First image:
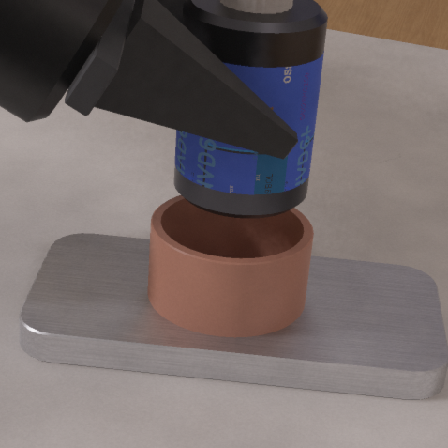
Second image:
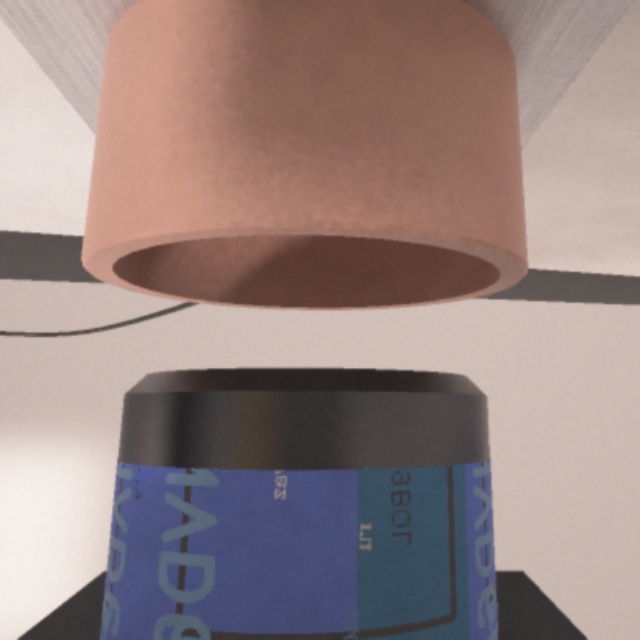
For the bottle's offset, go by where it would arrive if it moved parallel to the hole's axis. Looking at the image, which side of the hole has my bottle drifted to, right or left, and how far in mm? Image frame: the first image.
Right, 1 mm
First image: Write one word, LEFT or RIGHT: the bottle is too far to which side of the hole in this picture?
RIGHT
